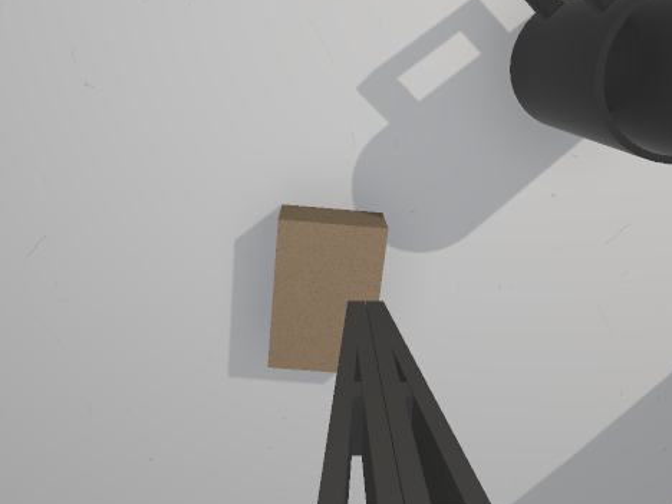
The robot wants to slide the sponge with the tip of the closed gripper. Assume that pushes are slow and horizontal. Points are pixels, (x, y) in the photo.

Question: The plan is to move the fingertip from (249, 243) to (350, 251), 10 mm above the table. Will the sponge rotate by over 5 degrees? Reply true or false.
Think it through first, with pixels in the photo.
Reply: In the photo, it goes mostly right.
The center of mass is at (325, 289).
The push's line passes above the center of mass.
Pushing right, above the center of mass, turns it clockwise.
Answer: true
